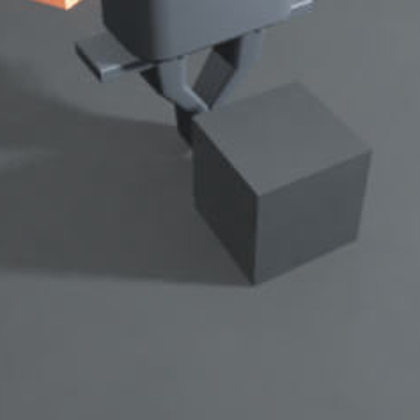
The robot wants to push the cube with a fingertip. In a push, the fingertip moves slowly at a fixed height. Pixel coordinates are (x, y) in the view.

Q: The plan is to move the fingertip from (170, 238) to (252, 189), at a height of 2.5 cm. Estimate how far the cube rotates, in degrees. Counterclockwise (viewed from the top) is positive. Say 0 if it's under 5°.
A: 0
